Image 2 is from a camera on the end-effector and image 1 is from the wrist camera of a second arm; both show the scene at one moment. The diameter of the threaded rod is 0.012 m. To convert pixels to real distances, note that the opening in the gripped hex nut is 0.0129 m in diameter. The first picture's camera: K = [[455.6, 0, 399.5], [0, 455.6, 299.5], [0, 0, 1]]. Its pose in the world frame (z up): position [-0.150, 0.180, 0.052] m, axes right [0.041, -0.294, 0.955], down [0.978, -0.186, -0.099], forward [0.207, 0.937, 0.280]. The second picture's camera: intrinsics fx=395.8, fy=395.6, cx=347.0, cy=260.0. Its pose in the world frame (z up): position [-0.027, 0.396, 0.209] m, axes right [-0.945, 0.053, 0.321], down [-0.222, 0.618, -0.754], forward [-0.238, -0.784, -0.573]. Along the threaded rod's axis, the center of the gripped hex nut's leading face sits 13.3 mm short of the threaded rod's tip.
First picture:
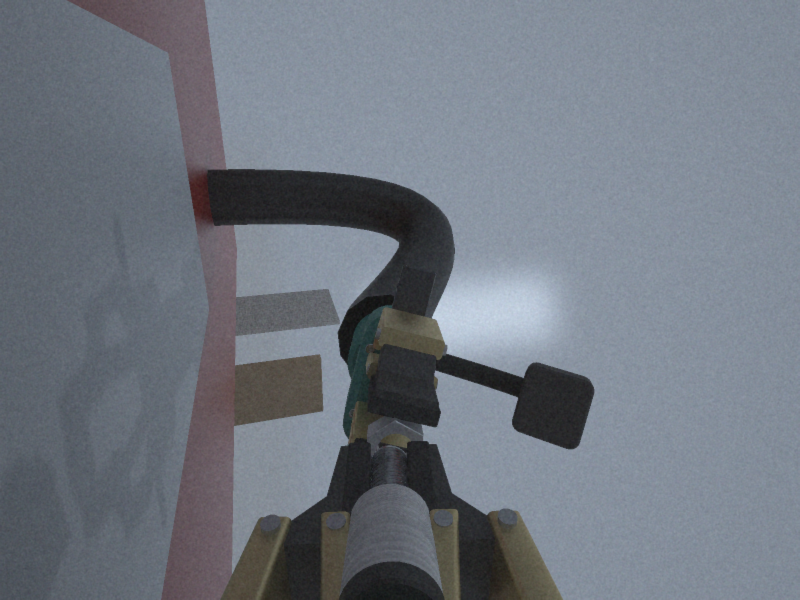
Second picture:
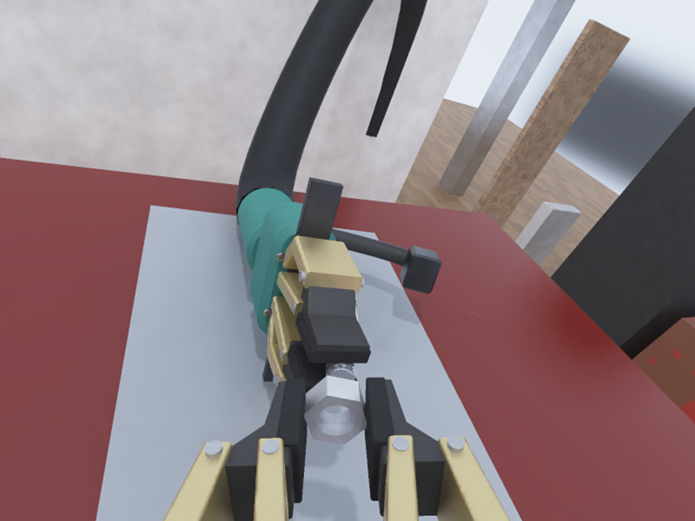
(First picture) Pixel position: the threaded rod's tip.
(389, 462)
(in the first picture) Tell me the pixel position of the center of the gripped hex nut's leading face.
(395, 452)
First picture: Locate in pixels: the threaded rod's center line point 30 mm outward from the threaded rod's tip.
(388, 425)
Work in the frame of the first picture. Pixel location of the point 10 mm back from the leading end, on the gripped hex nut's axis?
(395, 439)
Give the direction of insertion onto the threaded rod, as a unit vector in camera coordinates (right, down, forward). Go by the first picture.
[0.03, 0.11, -0.99]
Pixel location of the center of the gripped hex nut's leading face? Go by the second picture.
(335, 399)
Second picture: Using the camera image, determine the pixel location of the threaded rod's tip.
(340, 381)
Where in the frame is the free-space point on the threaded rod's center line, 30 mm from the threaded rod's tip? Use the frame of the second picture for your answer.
(343, 442)
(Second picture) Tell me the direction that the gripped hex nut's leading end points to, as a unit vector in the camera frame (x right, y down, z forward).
[-0.04, -0.38, 0.93]
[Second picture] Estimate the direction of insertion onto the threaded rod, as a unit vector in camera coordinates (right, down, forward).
[-0.04, -0.38, 0.93]
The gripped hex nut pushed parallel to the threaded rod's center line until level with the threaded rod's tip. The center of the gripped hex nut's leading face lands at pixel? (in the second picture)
(335, 375)
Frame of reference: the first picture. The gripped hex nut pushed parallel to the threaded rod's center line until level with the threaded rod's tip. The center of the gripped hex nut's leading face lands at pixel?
(396, 470)
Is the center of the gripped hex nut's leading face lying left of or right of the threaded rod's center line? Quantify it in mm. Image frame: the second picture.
left, 2 mm
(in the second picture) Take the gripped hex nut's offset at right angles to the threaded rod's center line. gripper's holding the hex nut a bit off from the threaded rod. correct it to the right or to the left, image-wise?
to the right
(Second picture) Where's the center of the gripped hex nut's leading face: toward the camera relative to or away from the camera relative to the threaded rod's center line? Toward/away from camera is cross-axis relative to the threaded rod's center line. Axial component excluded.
toward
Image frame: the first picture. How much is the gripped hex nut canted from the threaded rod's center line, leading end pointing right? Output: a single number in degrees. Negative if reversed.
0
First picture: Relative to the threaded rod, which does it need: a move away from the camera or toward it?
toward
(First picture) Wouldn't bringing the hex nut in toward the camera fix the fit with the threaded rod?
Yes
